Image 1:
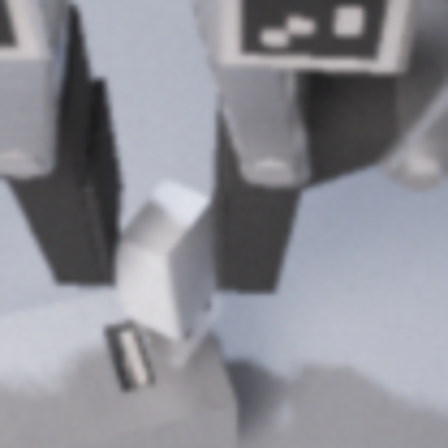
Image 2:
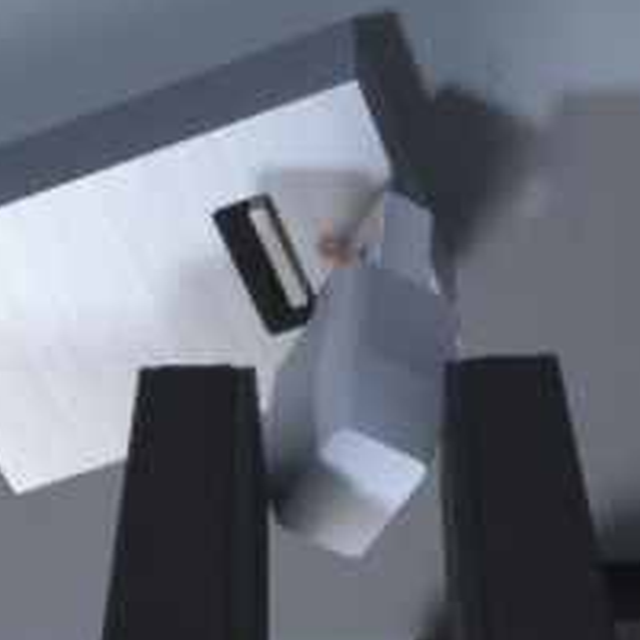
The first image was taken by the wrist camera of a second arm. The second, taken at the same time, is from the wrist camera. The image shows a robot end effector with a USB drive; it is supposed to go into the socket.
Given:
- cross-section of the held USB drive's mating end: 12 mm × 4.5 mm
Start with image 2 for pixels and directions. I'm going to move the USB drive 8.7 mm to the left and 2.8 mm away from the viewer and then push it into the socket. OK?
Not yet. Tilt the USB drive's rear end 4° to the right and 7° toward the viewer, pivoting on its tip. Roll it 50° anticlockwise, as seen from its rear end. Then make that move, and slide it straight in.

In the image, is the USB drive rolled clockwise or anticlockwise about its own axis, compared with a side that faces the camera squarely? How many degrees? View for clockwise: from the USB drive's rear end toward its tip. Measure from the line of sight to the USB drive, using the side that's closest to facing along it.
Clockwise, 24°

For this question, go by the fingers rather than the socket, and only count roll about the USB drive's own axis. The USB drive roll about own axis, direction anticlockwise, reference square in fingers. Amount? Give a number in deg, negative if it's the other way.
-30
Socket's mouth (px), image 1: (128,355)
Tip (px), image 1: (189,334)
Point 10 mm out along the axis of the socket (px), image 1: (124,314)
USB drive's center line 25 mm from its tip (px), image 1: (168,239)
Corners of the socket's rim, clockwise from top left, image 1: (101,326), (135,318), (157,384), (122,393)
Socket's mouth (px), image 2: (268,266)
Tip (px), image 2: (374,252)
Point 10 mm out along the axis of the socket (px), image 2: (265,326)
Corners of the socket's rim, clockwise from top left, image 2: (208,211), (268,190), (326,318), (269,337)
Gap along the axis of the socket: 2.6 mm
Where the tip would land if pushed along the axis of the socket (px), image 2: (373,238)
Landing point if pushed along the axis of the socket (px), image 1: (189,344)

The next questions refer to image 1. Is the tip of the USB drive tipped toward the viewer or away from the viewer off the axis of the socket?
Away

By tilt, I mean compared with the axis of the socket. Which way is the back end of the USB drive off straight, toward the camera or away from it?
Toward the camera, by 6°.

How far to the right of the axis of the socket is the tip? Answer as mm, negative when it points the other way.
9.1

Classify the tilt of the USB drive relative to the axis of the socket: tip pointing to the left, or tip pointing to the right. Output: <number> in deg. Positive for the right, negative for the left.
5

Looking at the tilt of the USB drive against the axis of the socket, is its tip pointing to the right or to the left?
Right
